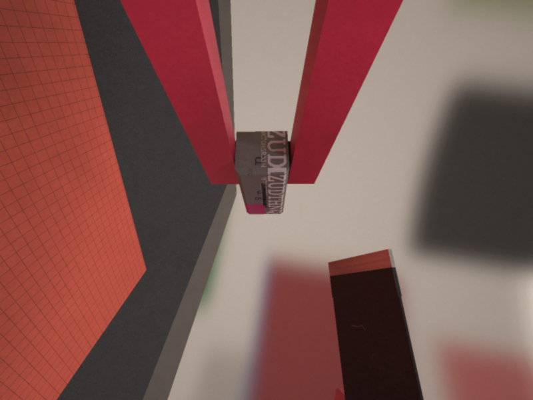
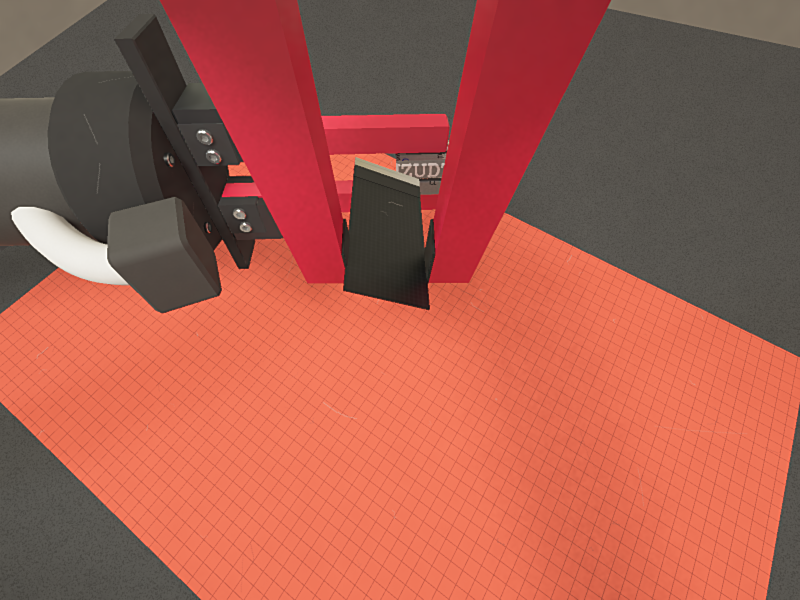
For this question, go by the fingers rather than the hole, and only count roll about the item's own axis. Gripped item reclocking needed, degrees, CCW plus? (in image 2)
+21°
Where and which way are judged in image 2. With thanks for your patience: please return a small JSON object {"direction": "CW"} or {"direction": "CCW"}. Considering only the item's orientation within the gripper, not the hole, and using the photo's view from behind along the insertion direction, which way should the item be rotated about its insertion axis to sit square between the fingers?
{"direction": "CCW"}
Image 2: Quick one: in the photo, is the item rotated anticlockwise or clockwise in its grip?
It's rotated clockwise in its grip.
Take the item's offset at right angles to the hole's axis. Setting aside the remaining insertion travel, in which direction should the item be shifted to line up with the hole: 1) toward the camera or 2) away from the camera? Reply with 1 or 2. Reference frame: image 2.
2
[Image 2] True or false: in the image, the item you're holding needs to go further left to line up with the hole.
False
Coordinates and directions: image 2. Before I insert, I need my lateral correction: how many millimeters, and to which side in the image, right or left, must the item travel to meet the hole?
20.3 mm, right
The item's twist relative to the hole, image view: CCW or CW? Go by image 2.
CW
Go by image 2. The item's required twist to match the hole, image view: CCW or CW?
CCW
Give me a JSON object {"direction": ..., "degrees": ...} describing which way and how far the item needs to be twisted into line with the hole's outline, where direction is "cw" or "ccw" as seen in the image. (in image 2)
{"direction": "ccw", "degrees": 24}
